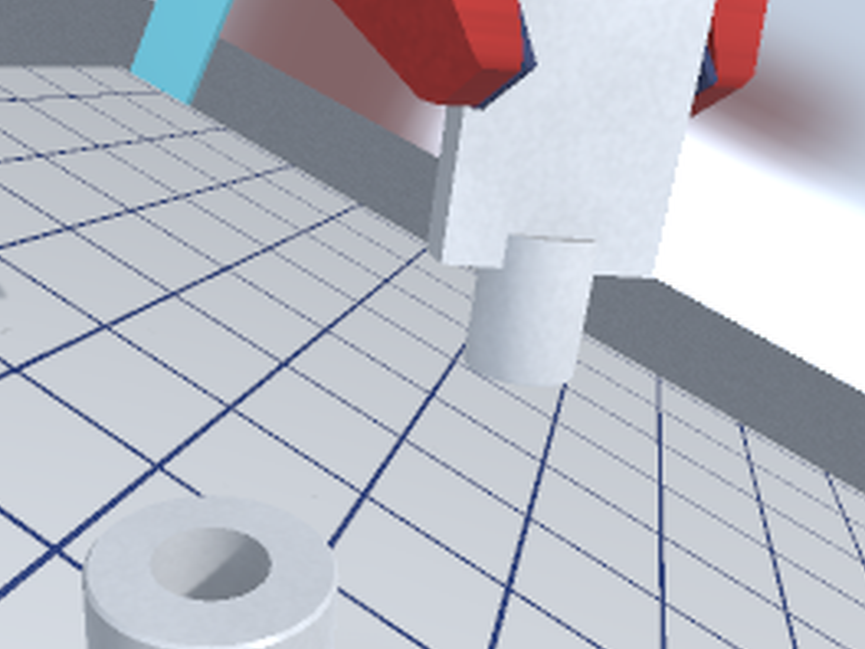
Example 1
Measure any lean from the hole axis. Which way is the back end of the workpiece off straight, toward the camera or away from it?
Away from the camera, by 6°.
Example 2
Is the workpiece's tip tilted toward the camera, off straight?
Yes.
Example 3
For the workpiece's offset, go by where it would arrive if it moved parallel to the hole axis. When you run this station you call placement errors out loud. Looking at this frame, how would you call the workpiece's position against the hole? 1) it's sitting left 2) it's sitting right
2
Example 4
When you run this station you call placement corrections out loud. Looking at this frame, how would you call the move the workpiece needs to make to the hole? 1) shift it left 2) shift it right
1
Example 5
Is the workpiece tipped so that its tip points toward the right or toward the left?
Its tip points toward the left.
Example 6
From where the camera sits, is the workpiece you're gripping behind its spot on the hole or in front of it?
Behind
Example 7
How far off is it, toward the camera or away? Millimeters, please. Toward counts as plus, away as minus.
-17.8 mm
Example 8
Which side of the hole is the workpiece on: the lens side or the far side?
the far side
